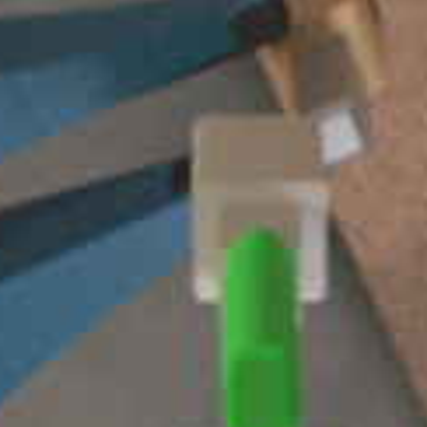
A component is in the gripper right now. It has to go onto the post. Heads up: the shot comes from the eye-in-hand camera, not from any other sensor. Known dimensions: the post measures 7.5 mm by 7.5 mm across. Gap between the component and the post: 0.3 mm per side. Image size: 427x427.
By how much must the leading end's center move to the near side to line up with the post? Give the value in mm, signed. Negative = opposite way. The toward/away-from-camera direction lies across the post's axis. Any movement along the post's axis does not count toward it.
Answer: 3
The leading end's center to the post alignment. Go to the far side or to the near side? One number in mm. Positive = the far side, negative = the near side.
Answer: -3
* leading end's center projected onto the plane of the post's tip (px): [258, 168]
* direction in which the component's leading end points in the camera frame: [0.00, -0.63, 0.78]
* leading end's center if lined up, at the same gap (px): [335, 143]
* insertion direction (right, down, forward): [0.00, -0.63, 0.78]
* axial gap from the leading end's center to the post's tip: 1 mm
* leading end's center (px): [258, 172]
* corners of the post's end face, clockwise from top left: [306, 128], [347, 112], [362, 149], [322, 165]
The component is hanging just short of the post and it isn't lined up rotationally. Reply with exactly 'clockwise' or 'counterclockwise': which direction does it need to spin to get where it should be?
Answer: counterclockwise
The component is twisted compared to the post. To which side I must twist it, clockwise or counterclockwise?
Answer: Counterclockwise
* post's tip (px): [334, 139]
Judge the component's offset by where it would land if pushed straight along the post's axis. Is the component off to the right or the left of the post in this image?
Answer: The left
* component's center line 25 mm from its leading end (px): [260, 274]
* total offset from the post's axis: 10 mm
